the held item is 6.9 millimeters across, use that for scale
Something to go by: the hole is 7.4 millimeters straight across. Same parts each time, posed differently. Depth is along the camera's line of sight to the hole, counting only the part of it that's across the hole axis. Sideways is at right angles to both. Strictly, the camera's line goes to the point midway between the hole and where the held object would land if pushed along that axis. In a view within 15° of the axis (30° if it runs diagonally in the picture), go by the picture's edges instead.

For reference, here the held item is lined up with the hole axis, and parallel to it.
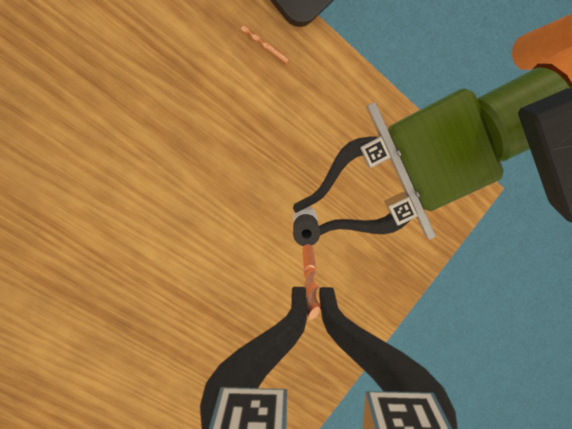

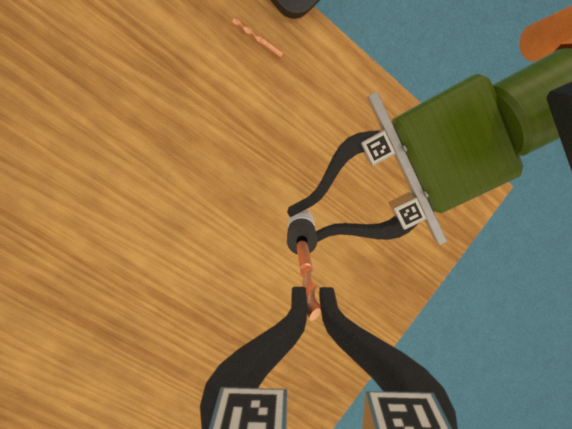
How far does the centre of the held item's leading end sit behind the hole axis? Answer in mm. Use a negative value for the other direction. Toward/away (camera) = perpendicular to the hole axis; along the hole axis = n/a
2
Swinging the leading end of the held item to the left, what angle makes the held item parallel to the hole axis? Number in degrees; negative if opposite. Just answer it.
-3
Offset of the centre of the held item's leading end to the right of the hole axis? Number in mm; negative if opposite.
0
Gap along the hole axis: 3 mm

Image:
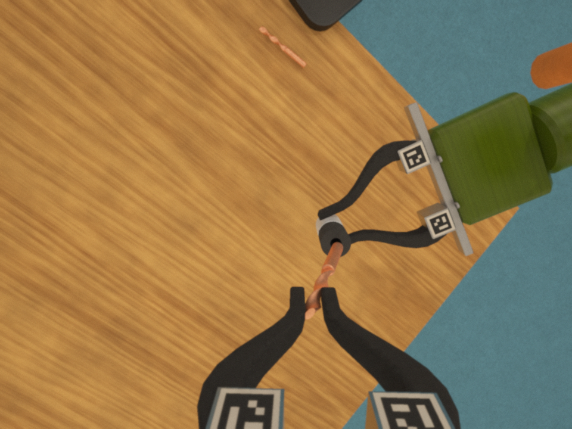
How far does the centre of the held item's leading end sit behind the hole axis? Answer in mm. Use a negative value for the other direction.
0
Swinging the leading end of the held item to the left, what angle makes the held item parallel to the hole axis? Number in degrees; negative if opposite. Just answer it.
17
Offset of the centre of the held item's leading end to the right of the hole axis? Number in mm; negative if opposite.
0
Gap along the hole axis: 7 mm
